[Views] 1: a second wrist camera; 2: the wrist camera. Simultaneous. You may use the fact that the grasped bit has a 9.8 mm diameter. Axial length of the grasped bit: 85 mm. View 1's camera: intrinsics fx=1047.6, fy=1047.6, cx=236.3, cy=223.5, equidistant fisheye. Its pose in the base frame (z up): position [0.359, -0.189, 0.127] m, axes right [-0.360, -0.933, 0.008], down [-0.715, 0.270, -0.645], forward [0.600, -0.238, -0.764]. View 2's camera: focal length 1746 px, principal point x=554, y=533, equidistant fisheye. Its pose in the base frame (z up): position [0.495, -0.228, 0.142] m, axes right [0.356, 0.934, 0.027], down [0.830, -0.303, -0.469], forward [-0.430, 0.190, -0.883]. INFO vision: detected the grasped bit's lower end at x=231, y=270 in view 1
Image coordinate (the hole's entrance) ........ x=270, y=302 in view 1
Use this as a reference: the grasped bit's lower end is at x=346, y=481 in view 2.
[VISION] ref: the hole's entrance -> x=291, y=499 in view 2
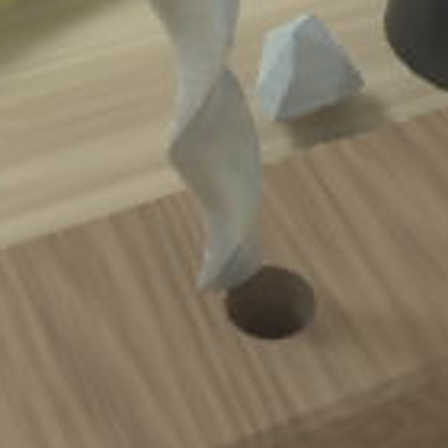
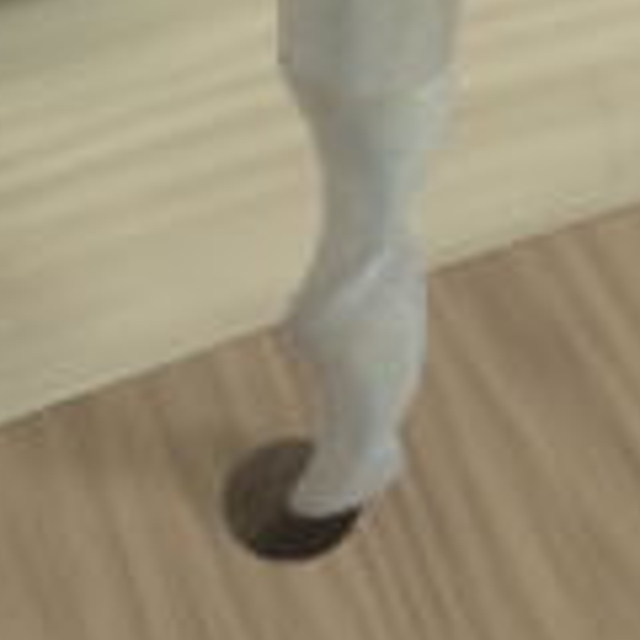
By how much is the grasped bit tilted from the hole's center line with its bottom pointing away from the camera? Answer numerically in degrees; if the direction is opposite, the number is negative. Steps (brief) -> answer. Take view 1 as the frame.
Bottom at x=231, y=270
30 mm back along its center line: x=203, y=87
If it were straight, that would be at x=232, y=83
The difference has a component of 4.2 px closer to the camera
At about 6.86 px/mm, that's 4.2 / 6.86 = 0.6 mm
Its back end leans asin(0.6 / 30) = 1° that way, so its bottom points farther from the camera
Answer: 1
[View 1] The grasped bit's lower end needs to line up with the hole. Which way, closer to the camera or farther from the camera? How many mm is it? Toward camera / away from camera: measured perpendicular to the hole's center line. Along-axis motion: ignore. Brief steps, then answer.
View 1: bottom at x=231, y=270, hole at x=270, y=302
View 2: bottom at x=346, y=481, hole at x=291, y=499
Let g be the gap along the axis, d the offset away from view 1's camera, and s the offset to the right in view 1
s ≈ -4.8 mm
In view 1 it looks 3.5 mm out along the axis: 0.59 g + 0.81 d + 0.03 s = 3.5
In view 2 it looks 0.5 mm out along the axis: 0.5 g - 0.83 d + 0.25 s = 0.5
Solving: g = 4.9 mm, d = 0.9 mm
Answer: 0.9 mm closer
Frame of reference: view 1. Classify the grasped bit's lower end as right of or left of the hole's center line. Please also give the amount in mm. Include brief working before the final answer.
Bottom at x=231, y=270, hole at x=270, y=302
Gap along the axis ≈ 4.9 mm
Pushed straight in, it lands at x=231, y=294
Its miss has a component of 39.3 px left
Scale that way ≈ 8.14 px/mm
Offset = 39.3 / 8.14 = 4.8 mm
Answer: 4.8 mm left
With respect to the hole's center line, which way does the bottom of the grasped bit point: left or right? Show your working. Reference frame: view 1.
Bottom at x=231, y=270
30 mm back along its center line: x=203, y=87
If it were straight, that would be at x=232, y=83
The difference has a component of 28.9 px left
At about 10.2 px/mm, that's 28.9 / 10.2 = 2.8 mm
Its back end leans asin(2.8 / 30) = 5° that way, so its bottom points right
Answer: right
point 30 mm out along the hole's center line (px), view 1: x=280, y=127
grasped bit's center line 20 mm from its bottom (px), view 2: x=353, y=327
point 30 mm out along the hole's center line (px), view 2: x=244, y=271
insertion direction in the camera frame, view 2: [-0.03, 0.47, 0.88]
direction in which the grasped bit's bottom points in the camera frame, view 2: [-0.12, 0.48, 0.87]
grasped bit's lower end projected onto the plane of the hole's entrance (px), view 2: x=351, y=512
